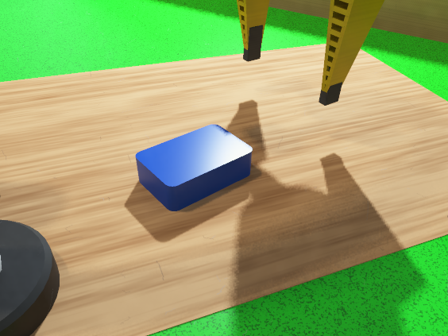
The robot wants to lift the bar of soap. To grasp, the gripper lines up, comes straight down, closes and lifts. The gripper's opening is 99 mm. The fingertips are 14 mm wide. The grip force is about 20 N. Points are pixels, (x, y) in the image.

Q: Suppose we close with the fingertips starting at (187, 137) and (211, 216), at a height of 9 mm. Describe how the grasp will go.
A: It's held firmly, and lifts cleanly.
